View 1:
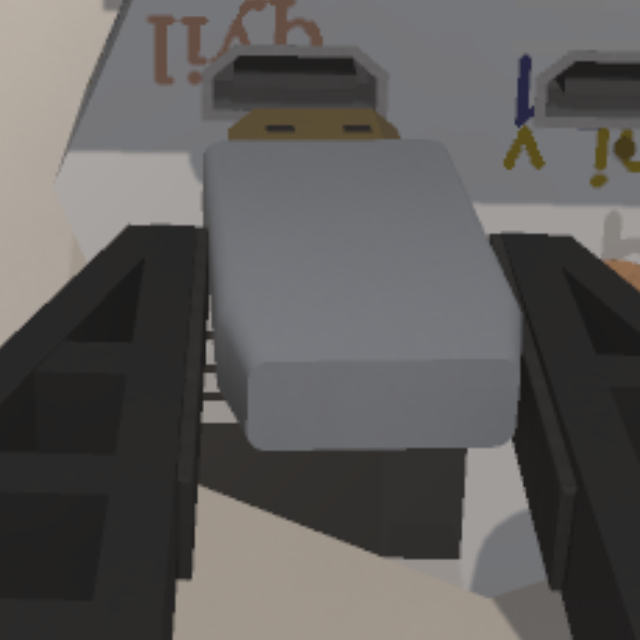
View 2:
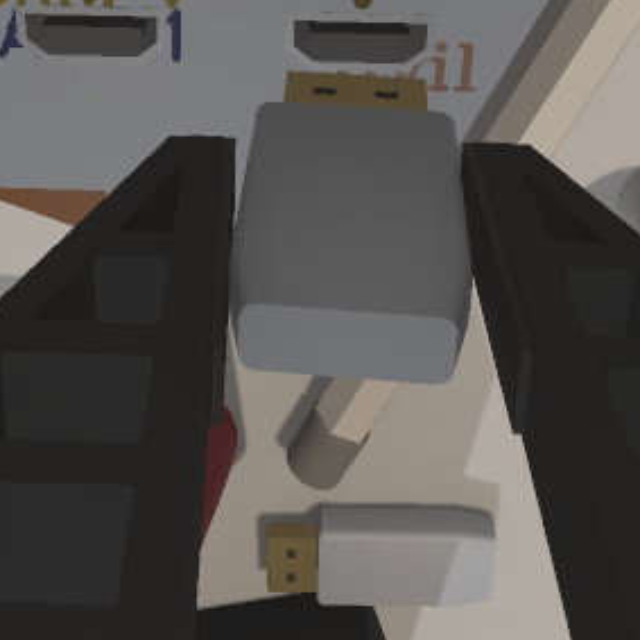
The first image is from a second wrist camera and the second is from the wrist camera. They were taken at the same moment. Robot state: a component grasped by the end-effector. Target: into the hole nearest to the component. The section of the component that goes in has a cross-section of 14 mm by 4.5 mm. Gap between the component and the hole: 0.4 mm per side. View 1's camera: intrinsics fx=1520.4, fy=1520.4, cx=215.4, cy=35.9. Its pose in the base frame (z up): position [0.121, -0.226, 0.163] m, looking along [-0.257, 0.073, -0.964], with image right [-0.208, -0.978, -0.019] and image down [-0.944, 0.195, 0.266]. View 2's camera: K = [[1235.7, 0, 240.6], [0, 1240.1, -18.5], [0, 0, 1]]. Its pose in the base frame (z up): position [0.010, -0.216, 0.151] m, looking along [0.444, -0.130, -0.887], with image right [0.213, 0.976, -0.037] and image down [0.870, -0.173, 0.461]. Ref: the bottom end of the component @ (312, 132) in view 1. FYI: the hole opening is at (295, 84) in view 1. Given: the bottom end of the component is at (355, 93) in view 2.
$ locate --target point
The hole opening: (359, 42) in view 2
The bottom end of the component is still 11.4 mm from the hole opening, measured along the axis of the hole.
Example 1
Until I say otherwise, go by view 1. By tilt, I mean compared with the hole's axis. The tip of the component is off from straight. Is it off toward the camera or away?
toward

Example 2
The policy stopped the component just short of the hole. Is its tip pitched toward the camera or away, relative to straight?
Its tip is pitched toward the camera.

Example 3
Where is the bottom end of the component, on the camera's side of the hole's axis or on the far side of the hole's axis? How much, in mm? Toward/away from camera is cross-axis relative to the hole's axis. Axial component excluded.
Far side, 0.8 mm

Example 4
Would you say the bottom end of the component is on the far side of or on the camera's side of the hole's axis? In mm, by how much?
Far side, 0.8 mm
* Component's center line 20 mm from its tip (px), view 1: (342, 247)
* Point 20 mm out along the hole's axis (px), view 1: (303, 160)
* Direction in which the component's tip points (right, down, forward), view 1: [-0.05, -0.34, 0.94]
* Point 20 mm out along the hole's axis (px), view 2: (369, 146)
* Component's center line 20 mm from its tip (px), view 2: (351, 199)
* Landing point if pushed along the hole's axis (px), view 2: (350, 37)
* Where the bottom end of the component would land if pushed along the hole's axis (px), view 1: (306, 90)
